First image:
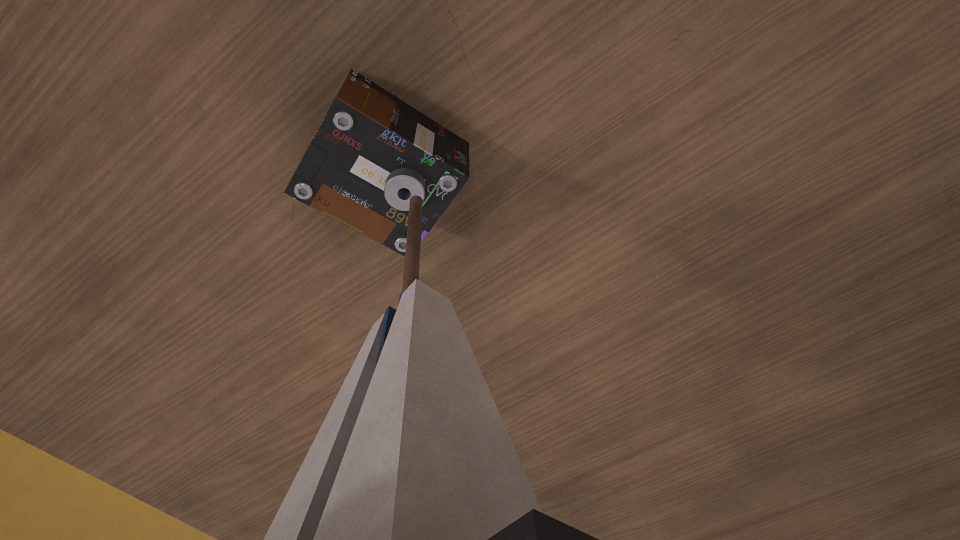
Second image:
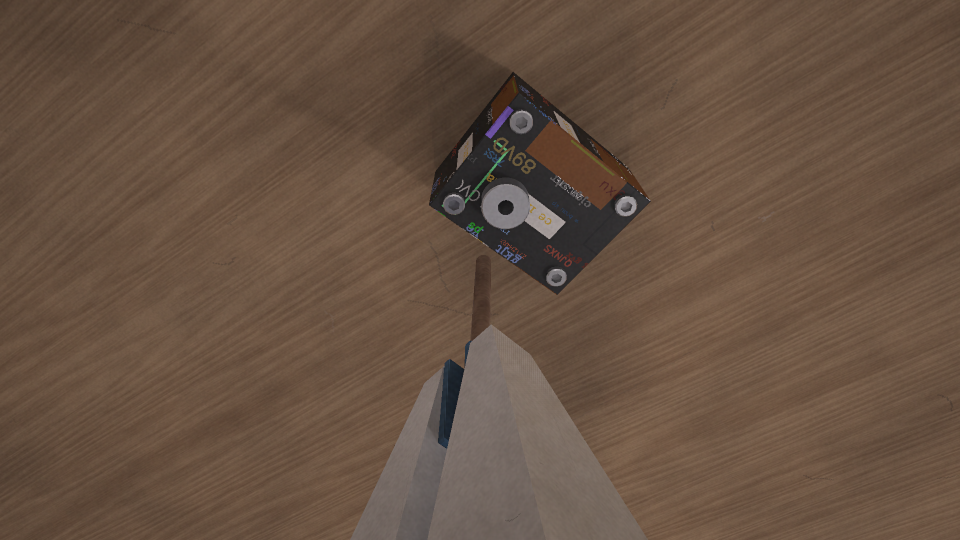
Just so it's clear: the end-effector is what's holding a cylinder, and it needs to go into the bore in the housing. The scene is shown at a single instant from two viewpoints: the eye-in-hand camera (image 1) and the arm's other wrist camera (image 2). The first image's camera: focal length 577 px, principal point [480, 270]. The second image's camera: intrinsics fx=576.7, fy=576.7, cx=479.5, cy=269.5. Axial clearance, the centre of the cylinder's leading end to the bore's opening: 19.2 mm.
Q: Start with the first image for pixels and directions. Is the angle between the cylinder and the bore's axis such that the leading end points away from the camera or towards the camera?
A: towards
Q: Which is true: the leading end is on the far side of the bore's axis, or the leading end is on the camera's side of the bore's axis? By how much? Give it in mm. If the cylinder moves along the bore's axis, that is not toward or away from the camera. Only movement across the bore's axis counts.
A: camera's side, 8.9 mm
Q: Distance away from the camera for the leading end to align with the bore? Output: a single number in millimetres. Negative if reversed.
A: 8.9
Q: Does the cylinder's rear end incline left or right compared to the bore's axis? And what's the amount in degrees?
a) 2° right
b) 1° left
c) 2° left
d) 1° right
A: a
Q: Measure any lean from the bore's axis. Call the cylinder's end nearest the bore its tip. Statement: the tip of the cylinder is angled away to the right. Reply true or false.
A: false
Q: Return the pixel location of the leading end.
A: [416, 201]
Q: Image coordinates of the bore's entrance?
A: [404, 194]
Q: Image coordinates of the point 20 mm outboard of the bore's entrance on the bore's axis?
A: [398, 224]
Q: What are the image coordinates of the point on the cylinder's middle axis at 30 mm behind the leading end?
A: [412, 260]
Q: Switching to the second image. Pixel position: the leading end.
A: [483, 261]
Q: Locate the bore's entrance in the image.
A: [505, 207]
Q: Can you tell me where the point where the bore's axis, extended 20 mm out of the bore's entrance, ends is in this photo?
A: [508, 238]
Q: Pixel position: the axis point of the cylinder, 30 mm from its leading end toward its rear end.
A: [481, 318]
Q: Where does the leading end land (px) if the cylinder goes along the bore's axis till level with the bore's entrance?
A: [483, 230]
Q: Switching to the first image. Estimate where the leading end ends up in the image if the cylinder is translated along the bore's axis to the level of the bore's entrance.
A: [420, 173]
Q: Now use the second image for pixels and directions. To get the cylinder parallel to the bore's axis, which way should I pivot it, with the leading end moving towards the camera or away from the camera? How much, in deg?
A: towards, 4°
